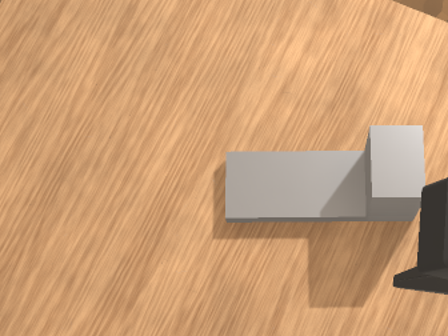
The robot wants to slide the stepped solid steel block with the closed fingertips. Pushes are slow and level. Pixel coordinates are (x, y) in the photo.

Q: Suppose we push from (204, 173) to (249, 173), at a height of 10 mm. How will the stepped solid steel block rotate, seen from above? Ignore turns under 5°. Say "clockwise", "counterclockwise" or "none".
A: none
